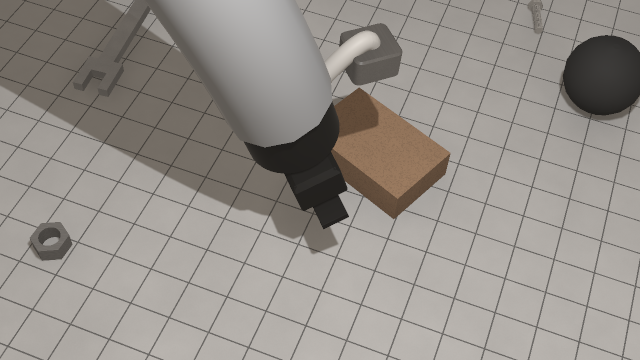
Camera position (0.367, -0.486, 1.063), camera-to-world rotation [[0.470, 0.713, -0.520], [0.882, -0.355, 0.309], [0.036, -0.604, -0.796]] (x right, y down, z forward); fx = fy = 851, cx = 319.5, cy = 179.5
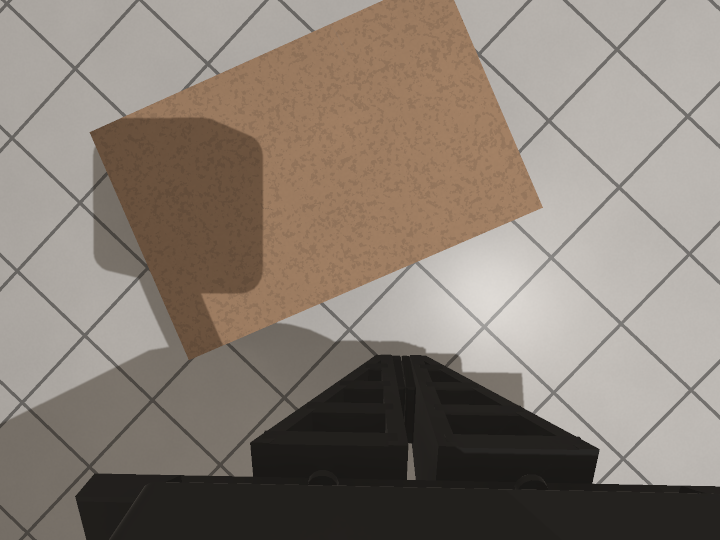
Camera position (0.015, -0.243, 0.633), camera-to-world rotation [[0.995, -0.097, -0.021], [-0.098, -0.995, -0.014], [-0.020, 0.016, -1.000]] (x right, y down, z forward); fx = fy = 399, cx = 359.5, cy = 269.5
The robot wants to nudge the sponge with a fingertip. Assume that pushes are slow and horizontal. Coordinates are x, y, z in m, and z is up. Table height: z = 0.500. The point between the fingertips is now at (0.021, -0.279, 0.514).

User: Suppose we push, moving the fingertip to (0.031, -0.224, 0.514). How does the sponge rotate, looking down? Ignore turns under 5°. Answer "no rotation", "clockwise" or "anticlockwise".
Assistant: anticlockwise

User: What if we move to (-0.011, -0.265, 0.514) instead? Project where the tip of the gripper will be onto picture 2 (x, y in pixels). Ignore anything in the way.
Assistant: (289, 344)

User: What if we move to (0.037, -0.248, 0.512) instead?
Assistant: (444, 272)

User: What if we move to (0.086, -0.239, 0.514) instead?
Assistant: (608, 225)
